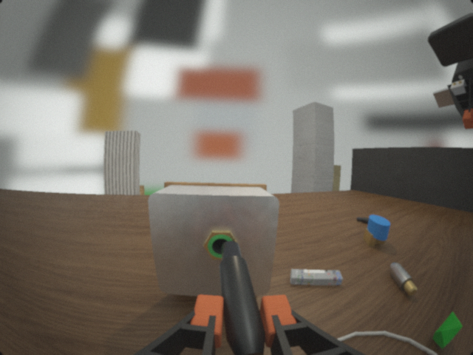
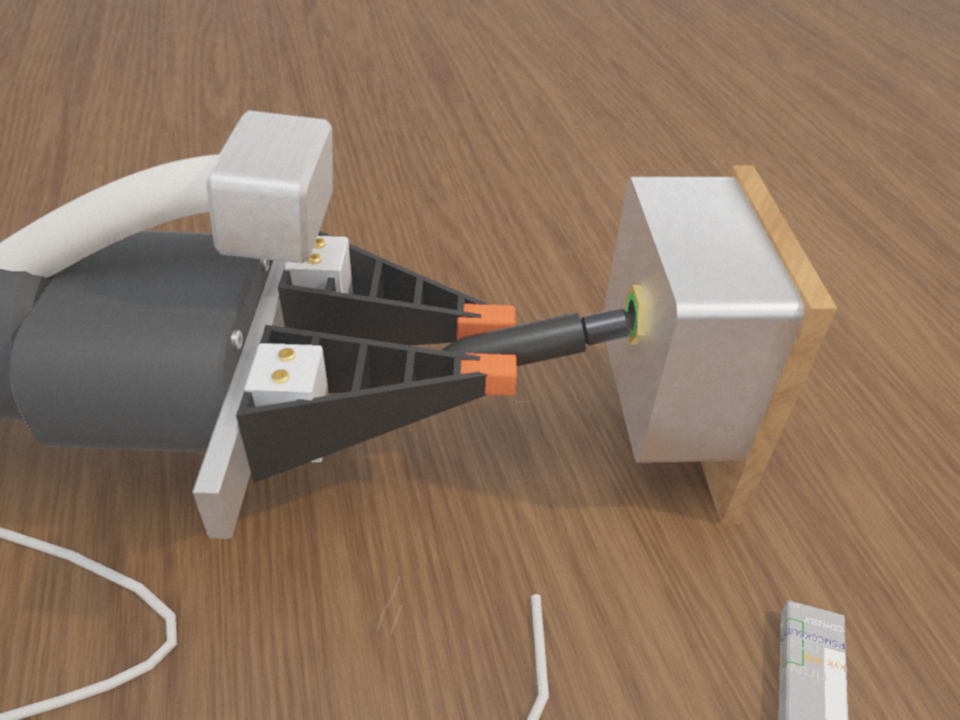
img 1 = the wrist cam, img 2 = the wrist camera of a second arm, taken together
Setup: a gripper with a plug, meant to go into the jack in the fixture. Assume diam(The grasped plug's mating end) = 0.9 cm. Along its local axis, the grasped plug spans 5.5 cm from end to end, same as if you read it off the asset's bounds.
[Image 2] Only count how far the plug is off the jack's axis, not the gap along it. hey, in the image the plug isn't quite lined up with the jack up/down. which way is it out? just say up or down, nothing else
down

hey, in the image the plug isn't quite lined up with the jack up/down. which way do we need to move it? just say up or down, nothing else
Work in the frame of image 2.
up

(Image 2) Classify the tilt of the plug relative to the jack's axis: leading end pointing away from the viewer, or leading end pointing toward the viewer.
Toward

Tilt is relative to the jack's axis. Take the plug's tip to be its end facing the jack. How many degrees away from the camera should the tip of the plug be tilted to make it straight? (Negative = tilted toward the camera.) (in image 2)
6°

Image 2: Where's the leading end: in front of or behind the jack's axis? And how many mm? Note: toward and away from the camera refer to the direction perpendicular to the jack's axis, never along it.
In front, 4 mm

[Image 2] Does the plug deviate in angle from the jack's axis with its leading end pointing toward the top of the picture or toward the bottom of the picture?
Up

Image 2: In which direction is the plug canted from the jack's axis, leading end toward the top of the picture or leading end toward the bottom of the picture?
Up
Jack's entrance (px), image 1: (221, 246)
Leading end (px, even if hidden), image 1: (229, 246)
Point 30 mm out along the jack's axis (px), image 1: (221, 282)
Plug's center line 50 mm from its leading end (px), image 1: (247, 343)
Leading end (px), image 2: (628, 321)
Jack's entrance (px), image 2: (631, 314)
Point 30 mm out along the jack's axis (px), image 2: (531, 315)
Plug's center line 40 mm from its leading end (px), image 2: (495, 350)
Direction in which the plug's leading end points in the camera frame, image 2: [0.98, -0.21, -0.06]
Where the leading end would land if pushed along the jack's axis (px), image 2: (635, 321)
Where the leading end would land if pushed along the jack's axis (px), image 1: (229, 244)

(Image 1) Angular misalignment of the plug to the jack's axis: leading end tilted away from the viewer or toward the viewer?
Toward

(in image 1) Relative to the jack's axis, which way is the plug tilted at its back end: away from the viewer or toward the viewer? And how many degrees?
Away, 13°

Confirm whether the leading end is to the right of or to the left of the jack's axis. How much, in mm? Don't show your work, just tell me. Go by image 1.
Right, 4 mm
